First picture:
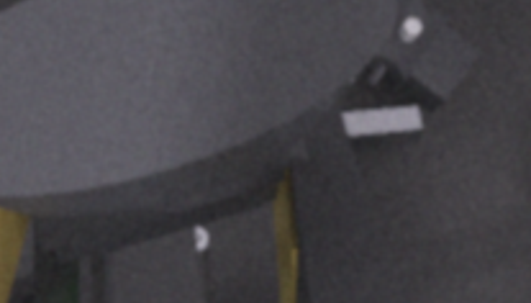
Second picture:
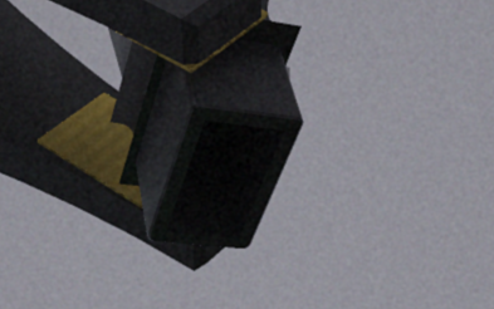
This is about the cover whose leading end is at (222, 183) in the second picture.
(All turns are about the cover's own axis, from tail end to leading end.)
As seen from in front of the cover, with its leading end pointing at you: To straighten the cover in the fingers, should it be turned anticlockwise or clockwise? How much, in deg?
17.6 deg anticlockwise
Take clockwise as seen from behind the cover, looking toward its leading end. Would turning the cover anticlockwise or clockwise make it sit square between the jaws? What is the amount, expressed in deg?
17.6 deg clockwise
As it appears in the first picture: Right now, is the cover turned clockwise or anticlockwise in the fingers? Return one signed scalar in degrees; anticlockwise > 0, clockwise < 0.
17.6
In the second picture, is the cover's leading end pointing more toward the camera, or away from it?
Toward
